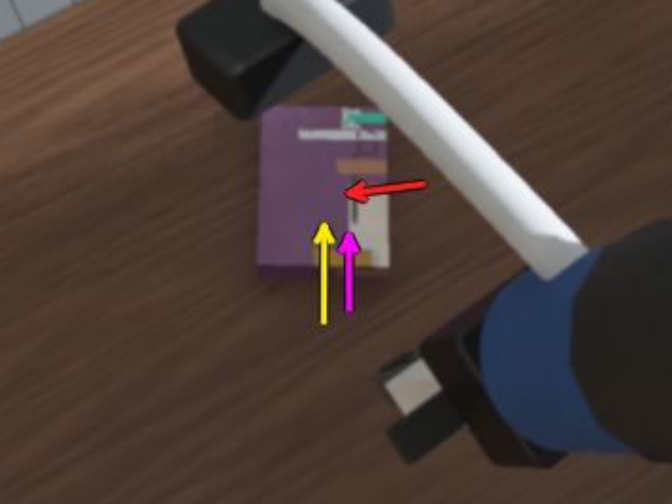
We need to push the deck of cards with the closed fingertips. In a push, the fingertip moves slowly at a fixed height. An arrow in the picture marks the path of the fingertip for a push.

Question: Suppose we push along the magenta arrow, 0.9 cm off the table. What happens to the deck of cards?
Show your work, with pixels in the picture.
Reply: The push goes from [349, 309] to [348, 235].
In the picture, it goes mostly up.
The center of mass is at [322, 192].
The push's line passes right of the center of mass.
Pushing up, right of the center of mass, turns it counterclockwise.
Answer: It slides, and turns counterclockwise by about 15° (seen from above).
